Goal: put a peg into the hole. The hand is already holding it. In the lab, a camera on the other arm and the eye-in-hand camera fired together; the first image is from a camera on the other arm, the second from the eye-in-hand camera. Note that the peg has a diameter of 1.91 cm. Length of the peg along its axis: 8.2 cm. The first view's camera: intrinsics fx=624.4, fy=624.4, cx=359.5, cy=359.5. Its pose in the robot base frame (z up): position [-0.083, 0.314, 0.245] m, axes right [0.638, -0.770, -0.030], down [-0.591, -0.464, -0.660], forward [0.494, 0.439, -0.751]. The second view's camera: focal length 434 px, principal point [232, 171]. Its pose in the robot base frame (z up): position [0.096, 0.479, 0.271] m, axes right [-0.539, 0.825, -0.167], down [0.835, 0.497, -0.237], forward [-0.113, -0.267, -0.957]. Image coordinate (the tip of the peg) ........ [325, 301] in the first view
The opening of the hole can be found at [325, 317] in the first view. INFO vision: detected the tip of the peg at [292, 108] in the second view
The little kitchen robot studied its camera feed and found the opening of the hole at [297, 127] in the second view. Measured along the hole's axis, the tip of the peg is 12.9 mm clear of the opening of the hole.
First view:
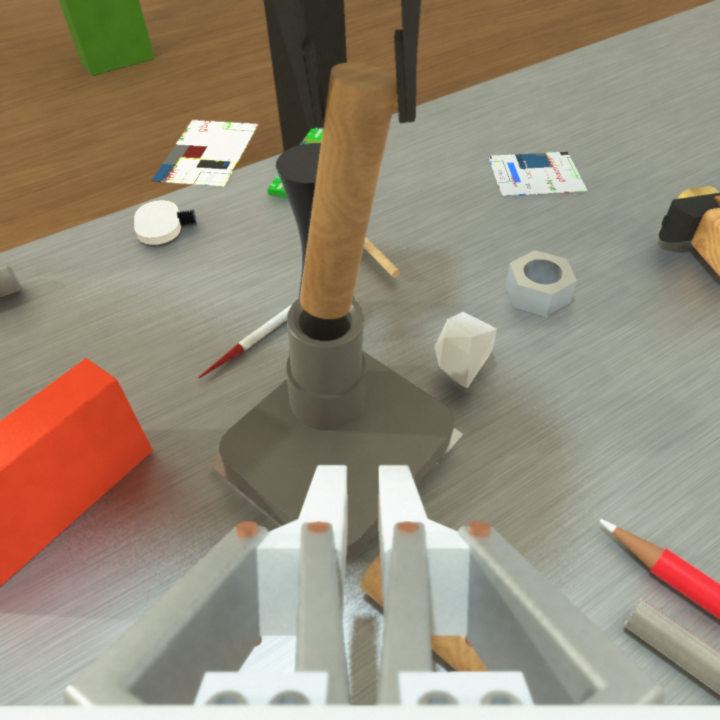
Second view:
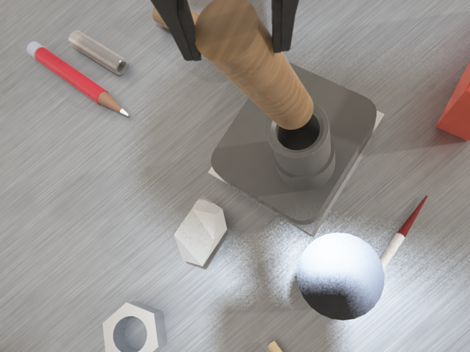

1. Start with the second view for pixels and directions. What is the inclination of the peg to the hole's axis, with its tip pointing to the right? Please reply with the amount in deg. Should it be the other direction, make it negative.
9
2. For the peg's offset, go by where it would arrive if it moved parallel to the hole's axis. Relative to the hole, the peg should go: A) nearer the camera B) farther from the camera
A
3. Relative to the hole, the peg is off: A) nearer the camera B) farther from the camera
B
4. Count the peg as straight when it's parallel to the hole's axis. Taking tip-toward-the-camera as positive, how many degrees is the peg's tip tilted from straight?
-6 degrees
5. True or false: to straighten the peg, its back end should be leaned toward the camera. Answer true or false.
false
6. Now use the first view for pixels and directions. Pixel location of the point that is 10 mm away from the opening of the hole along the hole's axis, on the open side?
[325, 299]
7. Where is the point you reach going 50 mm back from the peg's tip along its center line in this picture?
[347, 180]
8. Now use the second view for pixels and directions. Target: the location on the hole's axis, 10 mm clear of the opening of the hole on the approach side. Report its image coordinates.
[295, 119]
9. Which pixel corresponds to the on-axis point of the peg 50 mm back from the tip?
[259, 69]
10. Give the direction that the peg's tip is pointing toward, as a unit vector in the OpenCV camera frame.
[0.35, 0.14, 0.92]
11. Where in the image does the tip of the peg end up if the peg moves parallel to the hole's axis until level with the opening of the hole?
[295, 120]
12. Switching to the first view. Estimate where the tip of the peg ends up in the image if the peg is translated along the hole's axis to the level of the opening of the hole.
[325, 325]
